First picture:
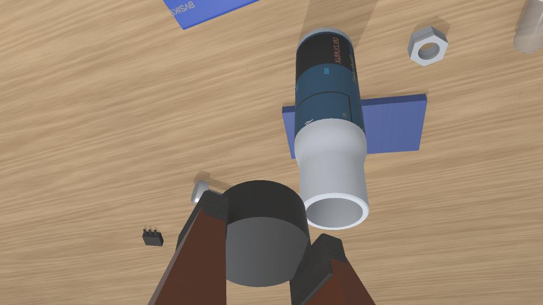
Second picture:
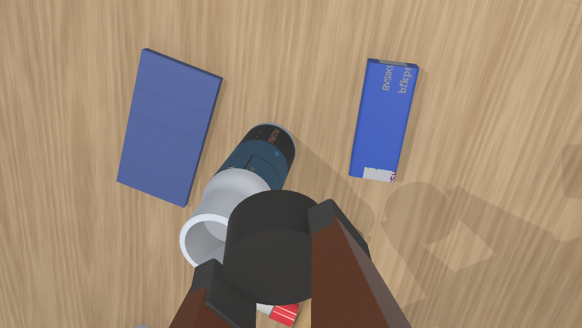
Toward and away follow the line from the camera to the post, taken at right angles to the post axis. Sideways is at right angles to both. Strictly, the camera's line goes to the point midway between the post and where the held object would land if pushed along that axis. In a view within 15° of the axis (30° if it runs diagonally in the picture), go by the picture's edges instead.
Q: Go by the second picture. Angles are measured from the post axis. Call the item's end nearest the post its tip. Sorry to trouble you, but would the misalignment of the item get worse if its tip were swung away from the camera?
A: No

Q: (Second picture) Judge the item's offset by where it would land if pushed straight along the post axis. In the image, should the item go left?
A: Yes

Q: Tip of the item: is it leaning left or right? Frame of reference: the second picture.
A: Left.

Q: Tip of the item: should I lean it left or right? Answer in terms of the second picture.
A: Right.

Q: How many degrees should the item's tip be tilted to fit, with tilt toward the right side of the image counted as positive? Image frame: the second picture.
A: 14.6°

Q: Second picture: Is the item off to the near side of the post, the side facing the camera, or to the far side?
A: near

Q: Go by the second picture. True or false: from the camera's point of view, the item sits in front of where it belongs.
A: True
